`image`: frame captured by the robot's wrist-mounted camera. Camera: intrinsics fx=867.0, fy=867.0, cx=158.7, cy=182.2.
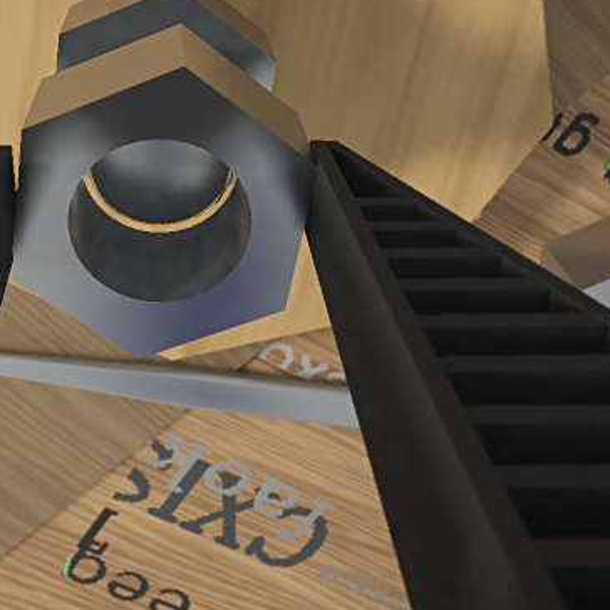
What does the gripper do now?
It's lined up and straight, so slide it straight on.
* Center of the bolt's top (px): (160, 162)
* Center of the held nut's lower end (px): (160, 162)
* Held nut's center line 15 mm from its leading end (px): (159, 206)
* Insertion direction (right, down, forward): [0.00, -0.43, 0.90]
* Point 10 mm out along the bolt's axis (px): (159, 190)
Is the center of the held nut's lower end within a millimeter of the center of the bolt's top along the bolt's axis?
Yes
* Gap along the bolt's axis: 0.2 mm
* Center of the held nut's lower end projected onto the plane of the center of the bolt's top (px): (160, 162)
